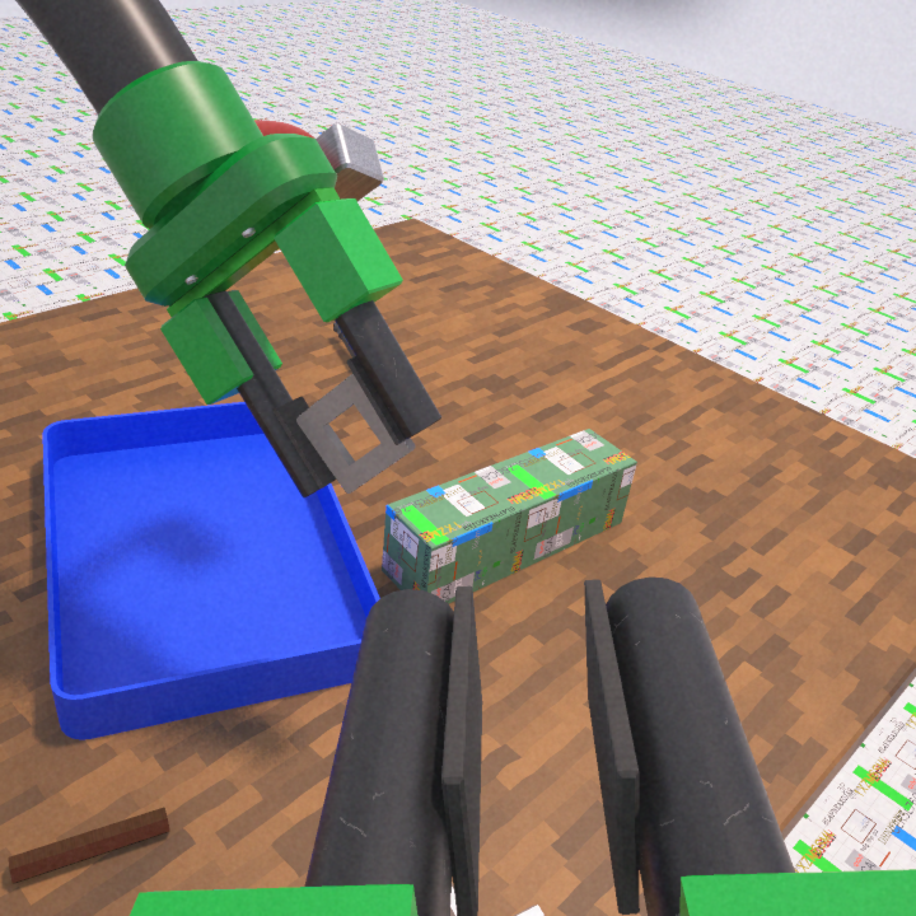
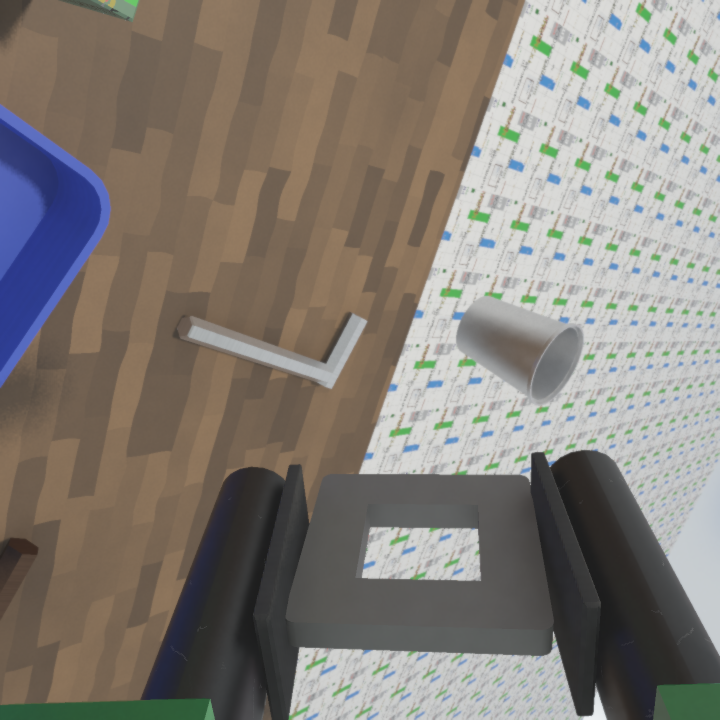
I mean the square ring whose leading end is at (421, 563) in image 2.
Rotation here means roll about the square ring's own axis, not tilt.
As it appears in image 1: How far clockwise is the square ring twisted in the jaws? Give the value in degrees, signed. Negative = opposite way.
-4

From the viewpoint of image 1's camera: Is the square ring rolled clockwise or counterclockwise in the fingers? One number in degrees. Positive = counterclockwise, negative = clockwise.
4

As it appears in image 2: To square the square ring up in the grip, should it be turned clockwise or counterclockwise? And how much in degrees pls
4 degrees counterclockwise

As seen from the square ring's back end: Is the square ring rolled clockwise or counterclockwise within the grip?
clockwise
